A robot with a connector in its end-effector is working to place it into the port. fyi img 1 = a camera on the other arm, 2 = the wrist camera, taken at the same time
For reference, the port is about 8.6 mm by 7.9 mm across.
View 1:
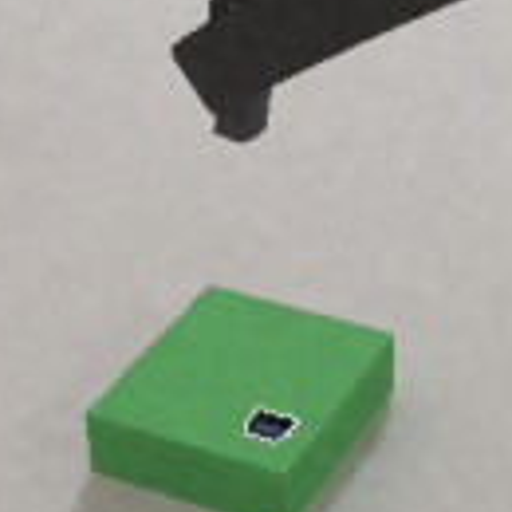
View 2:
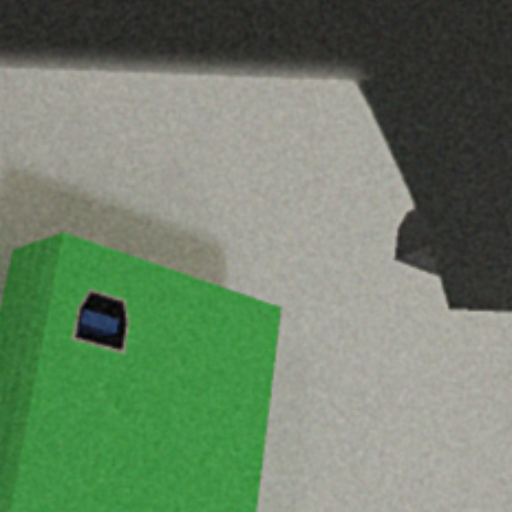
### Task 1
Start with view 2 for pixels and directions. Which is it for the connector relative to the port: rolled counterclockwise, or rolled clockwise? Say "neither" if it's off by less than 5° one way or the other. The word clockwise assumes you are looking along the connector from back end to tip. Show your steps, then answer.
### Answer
Across its tip, its midline runs from (417, 269) to (422, 218)
Matched to the port, that would run from (418, 270) to (421, 218)
So it's rolled about 2° clockwise
So: neither
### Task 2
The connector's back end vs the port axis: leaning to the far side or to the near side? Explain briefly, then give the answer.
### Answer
If it were straight, the connector would be seen about 48° from end-on
It's seen about 42° from end-on
Its back end leans 48 - 42 = 6° to the near side, so its tip points to the far side
So: Near side
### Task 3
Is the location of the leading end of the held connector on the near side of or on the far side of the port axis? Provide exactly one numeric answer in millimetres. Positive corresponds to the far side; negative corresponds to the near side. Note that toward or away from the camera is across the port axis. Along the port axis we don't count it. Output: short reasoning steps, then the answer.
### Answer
View 2: tip at (420, 244), port at (103, 320)
View 1: tip at (237, 130), port at (269, 425)
Let g be the gap along the axis, d the offset away from view 2's camera, and s the offset downward in view 2
s ≈ 0.8 mm
In view 2 it looks 40.4 mm out along the axis: 0.56 g + 0.83 d = 40.4
In view 1 it looks 52.3 mm out along the axis: 0.79 g + 0.61 s = 52.3
Solving: g = 65.6 mm, d = 4.4 mm
So: 4.4
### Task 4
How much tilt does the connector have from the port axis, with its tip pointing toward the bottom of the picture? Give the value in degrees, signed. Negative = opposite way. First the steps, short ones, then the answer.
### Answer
Tip at (420, 244)
10 mm back along its center line: (469, 223)
If it were straight, that would be at (477, 229)
The difference has a component of 7.6 px toward the top of the picture
At about 7.92 px/mm, that's 7.6 / 7.92 = 1.0 mm
Its back end leans asin(1.0 / 10) = 6° that way, so its tip points toward the bottom of the picture
So: 6
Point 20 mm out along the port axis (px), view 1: (267, 343)
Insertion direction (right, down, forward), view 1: [0.01, 0.83, 0.56]
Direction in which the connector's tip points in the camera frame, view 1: [-0.11, 0.77, 0.63]
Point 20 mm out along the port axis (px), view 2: (179, 300)
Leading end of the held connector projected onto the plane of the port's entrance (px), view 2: (126, 319)
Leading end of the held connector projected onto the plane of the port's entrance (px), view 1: (247, 424)
